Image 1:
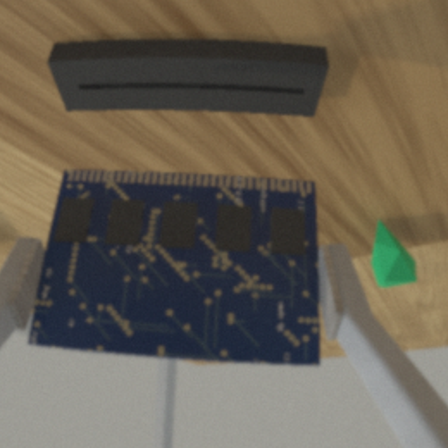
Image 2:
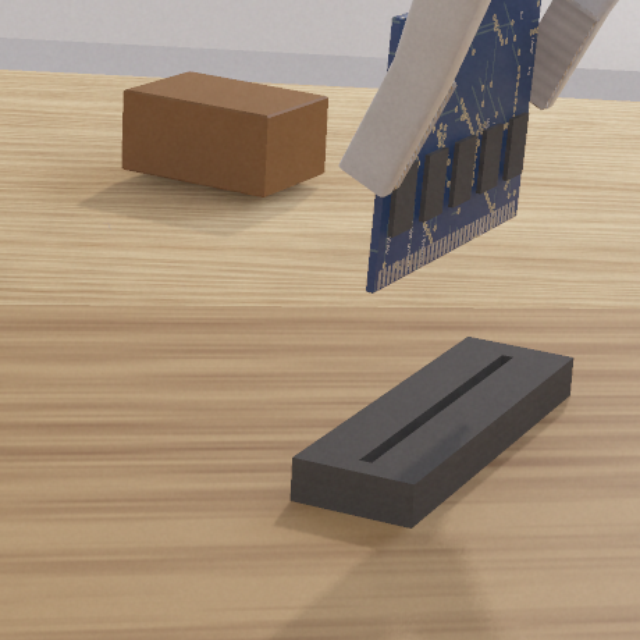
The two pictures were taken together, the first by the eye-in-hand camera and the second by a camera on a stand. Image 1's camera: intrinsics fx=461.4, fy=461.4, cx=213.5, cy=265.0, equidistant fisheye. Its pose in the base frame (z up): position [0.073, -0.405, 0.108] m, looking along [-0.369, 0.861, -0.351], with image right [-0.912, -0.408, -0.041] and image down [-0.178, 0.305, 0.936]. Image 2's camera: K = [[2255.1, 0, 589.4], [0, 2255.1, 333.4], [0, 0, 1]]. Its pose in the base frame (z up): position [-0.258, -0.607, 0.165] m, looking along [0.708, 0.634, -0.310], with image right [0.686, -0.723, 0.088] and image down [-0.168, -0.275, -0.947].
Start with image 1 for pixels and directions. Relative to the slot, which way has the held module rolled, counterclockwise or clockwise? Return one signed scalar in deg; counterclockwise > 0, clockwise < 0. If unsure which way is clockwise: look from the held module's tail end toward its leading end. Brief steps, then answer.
Across its leading end, its midline runs from (69, 170) to (309, 182)
Matched to the slot, that would run from (69, 170) to (309, 182)
So it's rolled about 0°
=> 0
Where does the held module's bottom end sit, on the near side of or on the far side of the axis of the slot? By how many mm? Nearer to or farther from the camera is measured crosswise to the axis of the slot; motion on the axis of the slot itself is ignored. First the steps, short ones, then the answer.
Image 1: leading end at (187, 174), slot at (189, 86)
Image 2: leading end at (446, 251), slot at (441, 405)
Let g be the gap along the axis, d the offset away from image 1's camera, and s the offset to the right in image 1
s ≈ 1.6 mm
In image 1 it looks 24.2 mm out along the axis: 0.74 g + 0.68 d = 24.2
In image 2 it looks -1.2 mm across the axis (right is positive): -0.89 d - 0.46 s = -1.2
Solving: g = 32.2 mm, d = 0.5 mm
=> 0.5 mm to the far side
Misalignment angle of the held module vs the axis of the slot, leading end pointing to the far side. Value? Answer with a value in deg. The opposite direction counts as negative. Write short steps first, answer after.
If it were straight, the held module would be seen about 58° from end-on
It's seen about 57° from end-on
Its tail end leans 58 - 57 = 1° to the near side, so its leading end points to the far side
=> 1
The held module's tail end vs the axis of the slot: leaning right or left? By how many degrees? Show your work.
Leading end at (187, 174)
50 mm back along its center line: (169, 356)
If it were straight, that would be at (174, 357)
The difference has a component of 4.8 px left
At about 4.25 px/mm, that's 4.8 / 4.25 = 1.1 mm
Its tail end leans asin(1.1 / 50) = 1° that way, so its leading end points right
=> 1° left
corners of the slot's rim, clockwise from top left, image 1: (78, 84), (303, 89), (302, 94), (80, 89)
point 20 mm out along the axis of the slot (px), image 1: (184, 136)
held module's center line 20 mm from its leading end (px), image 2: (457, 152)
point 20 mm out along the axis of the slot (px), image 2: (448, 310)
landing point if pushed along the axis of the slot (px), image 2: (435, 406)
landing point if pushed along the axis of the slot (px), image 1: (194, 87)
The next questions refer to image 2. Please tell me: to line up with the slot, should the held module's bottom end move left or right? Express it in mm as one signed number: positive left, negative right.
-1.2
